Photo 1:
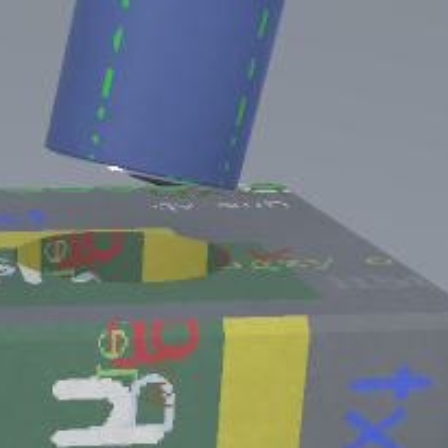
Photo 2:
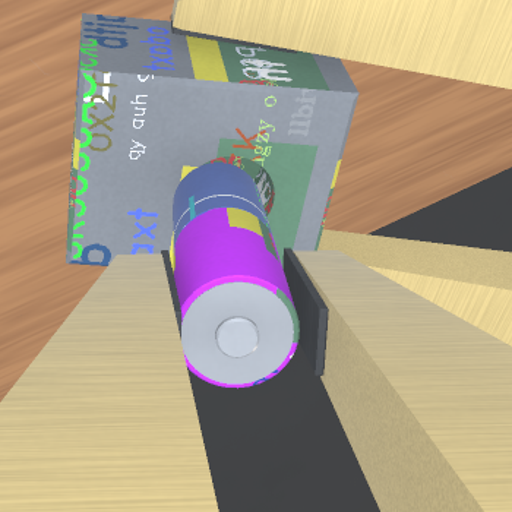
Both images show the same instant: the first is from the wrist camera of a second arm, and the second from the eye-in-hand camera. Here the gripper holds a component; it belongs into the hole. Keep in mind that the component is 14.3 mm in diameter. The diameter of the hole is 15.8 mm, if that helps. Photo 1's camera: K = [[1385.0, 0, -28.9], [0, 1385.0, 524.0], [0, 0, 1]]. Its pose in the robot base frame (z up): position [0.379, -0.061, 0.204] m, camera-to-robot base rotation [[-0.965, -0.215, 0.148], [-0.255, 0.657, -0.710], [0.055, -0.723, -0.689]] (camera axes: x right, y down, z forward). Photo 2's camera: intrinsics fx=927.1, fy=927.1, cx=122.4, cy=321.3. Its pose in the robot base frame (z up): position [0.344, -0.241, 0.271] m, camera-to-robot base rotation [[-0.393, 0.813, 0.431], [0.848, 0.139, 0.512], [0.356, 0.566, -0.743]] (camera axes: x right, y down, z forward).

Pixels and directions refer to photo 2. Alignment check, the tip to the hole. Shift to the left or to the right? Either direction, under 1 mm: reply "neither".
Right
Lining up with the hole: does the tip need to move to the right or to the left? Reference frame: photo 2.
Right
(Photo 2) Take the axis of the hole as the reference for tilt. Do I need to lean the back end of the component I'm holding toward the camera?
No.
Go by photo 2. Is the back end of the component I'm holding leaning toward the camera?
Yes.
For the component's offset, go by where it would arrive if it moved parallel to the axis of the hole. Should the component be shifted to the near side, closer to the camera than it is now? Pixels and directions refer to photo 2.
No
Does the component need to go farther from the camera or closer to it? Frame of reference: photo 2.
Farther from the camera, by 2.5 mm.
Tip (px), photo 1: (139, 171)
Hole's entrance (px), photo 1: (121, 255)
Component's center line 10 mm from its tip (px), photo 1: (173, 28)
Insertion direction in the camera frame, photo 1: [0.00, 0.91, 0.41]
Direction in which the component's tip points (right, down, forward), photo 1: [-0.20, 0.93, 0.30]
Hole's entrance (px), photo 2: (228, 198)
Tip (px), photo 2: (216, 204)
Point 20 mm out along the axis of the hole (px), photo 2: (243, 263)
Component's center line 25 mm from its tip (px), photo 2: (224, 258)
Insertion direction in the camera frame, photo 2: [-0.02, -0.60, 0.80]
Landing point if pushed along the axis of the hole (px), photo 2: (213, 188)
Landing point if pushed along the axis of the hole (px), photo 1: (136, 245)
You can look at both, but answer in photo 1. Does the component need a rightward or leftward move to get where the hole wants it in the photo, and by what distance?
Leftward, 1.1 mm
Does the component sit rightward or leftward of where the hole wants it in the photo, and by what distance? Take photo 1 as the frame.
Rightward, 1.1 mm
